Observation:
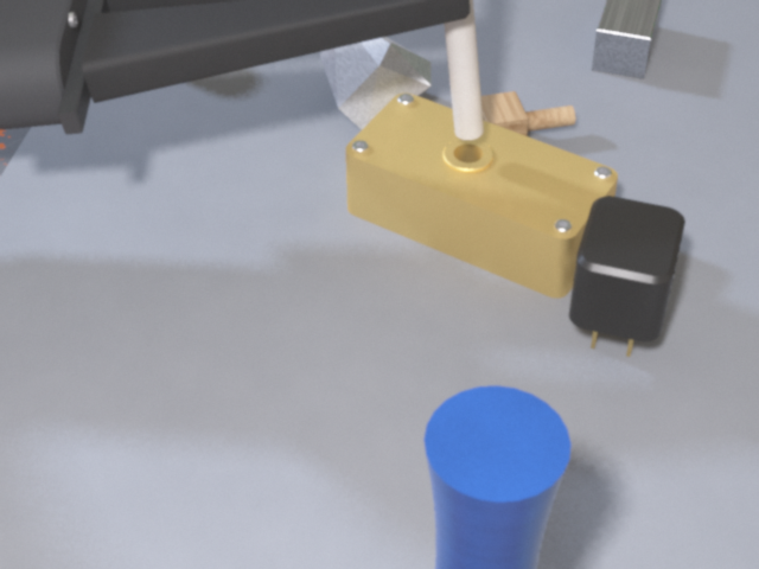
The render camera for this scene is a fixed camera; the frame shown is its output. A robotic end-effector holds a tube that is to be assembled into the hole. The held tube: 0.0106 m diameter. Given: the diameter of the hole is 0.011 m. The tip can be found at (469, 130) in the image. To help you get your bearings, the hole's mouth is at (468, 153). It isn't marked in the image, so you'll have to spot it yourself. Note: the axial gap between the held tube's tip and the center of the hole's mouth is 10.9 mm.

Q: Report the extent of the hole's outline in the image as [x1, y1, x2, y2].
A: [453, 144, 482, 162]
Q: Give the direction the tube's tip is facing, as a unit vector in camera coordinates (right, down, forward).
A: [0.12, 0.69, 0.71]
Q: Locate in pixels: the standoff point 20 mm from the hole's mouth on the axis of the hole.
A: (470, 111)
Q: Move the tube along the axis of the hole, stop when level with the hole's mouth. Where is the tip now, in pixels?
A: (468, 153)
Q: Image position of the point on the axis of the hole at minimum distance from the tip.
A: (469, 130)
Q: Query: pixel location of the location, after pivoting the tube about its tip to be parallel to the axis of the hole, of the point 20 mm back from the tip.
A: (471, 87)
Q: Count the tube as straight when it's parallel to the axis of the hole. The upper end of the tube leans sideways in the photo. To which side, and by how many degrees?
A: Left, 6°
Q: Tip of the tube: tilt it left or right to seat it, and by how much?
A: Left by 6°
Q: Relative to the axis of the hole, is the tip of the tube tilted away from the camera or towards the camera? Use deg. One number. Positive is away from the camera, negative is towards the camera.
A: 1
